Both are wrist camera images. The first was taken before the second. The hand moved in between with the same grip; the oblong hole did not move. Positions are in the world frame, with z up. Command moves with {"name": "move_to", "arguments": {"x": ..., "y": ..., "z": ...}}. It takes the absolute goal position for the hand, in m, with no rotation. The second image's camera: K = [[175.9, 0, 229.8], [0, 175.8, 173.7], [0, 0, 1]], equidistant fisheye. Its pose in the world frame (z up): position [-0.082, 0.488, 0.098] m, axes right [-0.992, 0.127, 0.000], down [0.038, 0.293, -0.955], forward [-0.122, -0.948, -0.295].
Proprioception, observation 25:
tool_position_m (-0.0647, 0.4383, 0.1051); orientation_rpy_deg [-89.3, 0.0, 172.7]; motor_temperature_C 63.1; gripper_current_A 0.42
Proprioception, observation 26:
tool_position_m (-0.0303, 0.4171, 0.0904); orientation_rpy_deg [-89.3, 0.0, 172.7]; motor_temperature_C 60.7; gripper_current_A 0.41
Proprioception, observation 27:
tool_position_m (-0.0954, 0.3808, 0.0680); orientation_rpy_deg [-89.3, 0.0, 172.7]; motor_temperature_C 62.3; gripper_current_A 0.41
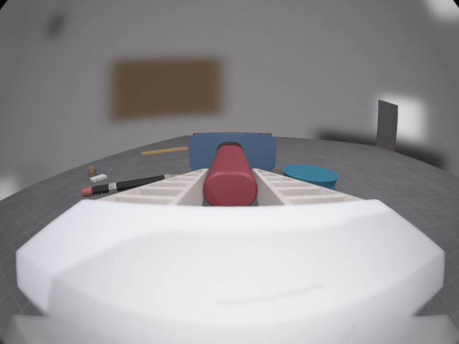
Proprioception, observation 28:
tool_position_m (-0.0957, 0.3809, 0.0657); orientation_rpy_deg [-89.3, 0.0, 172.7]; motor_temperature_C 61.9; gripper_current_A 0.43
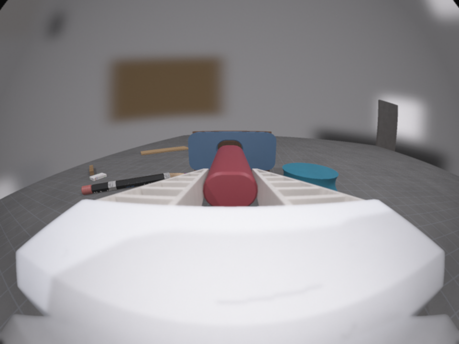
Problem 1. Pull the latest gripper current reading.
0.43 A
